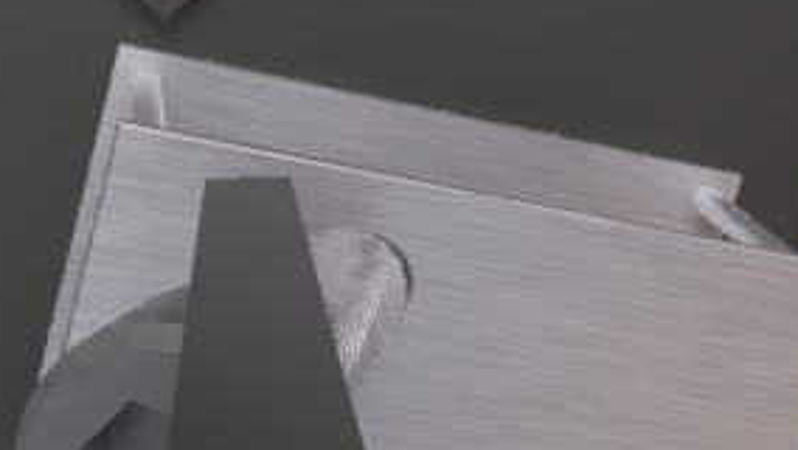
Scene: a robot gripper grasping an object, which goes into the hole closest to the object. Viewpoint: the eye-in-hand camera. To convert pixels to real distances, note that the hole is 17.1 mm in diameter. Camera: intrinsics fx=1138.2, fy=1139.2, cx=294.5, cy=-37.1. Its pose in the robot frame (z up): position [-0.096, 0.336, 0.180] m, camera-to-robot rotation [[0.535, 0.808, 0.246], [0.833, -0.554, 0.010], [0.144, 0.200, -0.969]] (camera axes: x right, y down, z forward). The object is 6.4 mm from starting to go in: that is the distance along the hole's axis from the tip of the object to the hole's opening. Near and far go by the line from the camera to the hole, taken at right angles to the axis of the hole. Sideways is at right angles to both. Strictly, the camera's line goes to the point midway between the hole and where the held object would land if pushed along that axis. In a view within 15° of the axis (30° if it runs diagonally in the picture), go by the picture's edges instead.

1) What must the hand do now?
Tilt the object's rear end 16° to the right and 22° away from the viewer, pivoting on its tip. Move the object 4.2 mm away from the viewer. Then guide it straight in.

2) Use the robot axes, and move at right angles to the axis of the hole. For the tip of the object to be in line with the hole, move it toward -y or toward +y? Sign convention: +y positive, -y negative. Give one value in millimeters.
-0.6

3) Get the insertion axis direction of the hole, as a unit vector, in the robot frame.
[0.00, 0.00, -1.00]
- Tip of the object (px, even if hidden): (348, 286)
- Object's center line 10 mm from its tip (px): (331, 305)
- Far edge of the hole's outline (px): (372, 341)
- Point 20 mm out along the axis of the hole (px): (384, 369)
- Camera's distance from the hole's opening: 16.2 cm
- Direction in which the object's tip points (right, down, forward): [0.26, 0.04, 0.96]
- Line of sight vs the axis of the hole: 30°
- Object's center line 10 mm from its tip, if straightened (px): (364, 325)
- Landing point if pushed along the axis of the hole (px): (340, 264)
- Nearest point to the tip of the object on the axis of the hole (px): (361, 312)
